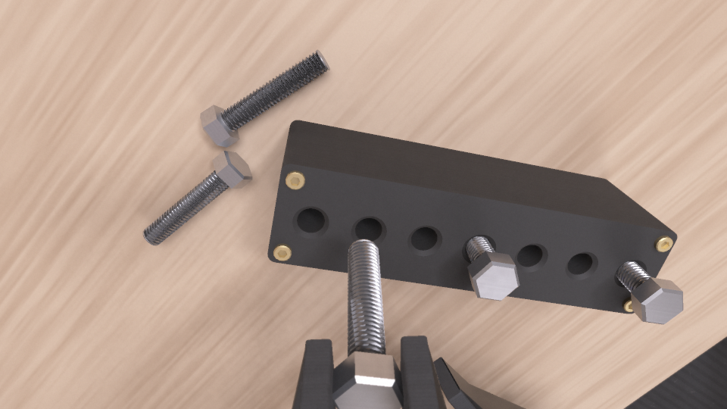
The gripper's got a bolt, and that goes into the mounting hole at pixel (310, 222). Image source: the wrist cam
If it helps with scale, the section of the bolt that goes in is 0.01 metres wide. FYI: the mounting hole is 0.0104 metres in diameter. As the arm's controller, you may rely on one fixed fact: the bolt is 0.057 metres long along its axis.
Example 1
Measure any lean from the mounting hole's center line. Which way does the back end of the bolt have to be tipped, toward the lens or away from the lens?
Toward the lens
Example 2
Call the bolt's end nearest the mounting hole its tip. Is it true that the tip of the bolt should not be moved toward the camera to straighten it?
Yes
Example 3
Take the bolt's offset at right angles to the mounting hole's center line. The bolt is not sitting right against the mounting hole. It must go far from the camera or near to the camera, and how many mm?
Far from the camera, by 2.7 mm.
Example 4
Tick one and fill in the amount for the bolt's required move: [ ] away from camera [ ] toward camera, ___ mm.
Away from camera, 2.7 mm
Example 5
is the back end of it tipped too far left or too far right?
left
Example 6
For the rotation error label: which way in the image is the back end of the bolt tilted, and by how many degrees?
Left, 3°
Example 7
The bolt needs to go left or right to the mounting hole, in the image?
Left
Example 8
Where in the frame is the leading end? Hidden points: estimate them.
[363, 250]
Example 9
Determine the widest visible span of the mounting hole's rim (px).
28
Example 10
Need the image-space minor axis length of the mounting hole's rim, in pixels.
25
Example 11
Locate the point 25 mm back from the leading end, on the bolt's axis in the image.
[365, 304]
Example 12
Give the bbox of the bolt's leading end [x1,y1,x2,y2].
[348, 238, 378, 262]
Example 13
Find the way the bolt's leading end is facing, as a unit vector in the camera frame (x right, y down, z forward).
[-0.02, -0.53, 0.85]
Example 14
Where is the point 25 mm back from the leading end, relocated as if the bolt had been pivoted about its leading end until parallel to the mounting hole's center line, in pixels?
[369, 297]
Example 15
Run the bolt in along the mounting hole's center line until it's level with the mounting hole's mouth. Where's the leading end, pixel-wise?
[358, 214]
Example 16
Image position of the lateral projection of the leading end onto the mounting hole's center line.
[309, 260]
